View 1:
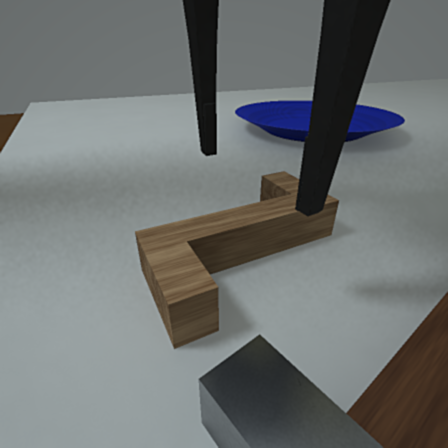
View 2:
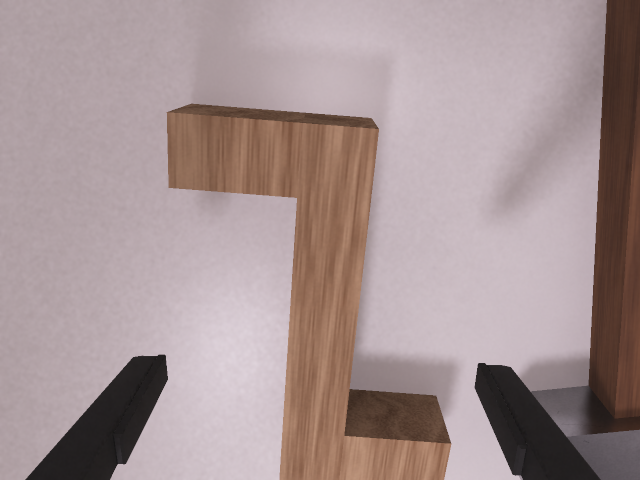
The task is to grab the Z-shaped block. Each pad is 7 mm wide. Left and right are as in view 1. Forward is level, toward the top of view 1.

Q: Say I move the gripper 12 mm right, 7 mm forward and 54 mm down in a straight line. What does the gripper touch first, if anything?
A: The table
